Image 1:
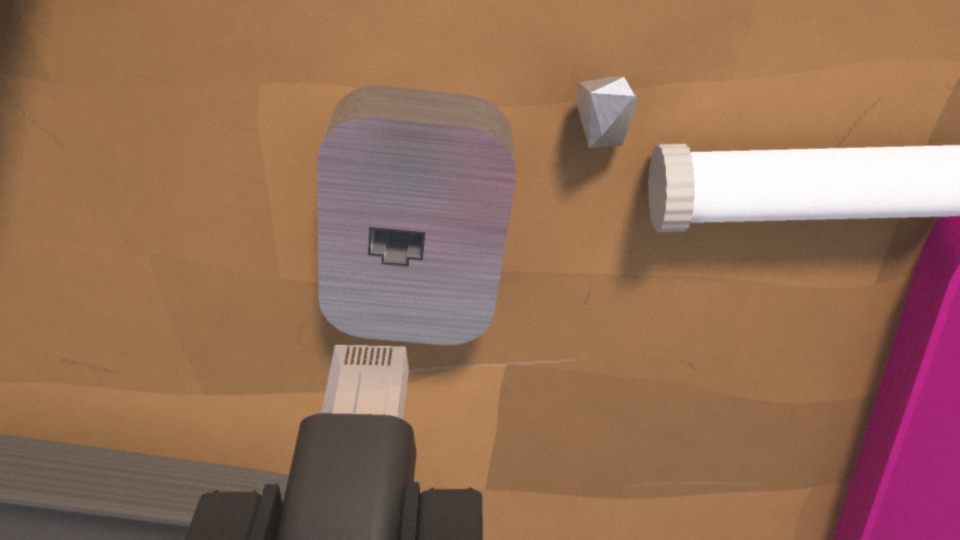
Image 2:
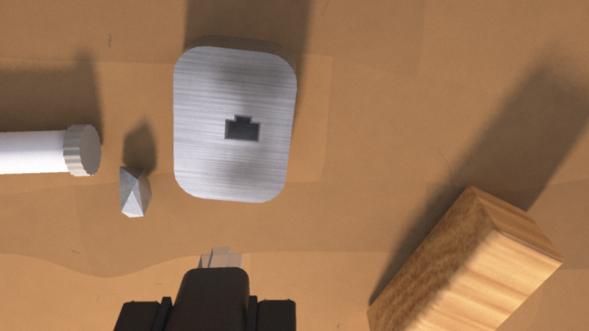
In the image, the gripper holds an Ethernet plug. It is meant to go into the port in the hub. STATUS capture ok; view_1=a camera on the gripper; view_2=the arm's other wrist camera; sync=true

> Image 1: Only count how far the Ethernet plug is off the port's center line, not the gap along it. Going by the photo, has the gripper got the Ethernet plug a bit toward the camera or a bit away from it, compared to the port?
A bit toward the camera, 16.4 mm.

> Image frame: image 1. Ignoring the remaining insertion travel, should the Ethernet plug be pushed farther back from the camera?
Yes.

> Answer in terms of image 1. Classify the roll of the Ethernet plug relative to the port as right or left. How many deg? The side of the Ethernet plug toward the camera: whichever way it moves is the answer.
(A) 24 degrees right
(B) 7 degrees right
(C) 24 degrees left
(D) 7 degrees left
D

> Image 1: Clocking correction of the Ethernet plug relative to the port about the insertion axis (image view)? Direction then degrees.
CW 7 deg

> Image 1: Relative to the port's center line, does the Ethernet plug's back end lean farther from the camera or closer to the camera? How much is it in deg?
12 degrees farther

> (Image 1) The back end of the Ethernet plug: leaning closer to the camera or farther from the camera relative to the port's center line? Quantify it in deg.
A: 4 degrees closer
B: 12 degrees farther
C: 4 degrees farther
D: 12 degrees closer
B
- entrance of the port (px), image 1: x=396, y=243
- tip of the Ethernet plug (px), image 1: x=372, y=356
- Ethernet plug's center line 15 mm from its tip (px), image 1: x=360, y=436
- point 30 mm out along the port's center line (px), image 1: x=383, y=325
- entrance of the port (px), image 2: x=242, y=130
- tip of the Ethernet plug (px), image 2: x=222, y=263
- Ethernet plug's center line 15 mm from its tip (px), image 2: x=216, y=291
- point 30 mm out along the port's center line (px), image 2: x=234, y=169
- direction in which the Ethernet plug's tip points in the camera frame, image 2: [-0.05, -0.28, 0.96]
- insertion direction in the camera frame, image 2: [-0.02, -0.48, 0.88]
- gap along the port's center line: 57.2 mm
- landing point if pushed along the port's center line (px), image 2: x=239, y=168
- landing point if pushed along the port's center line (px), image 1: x=400, y=184
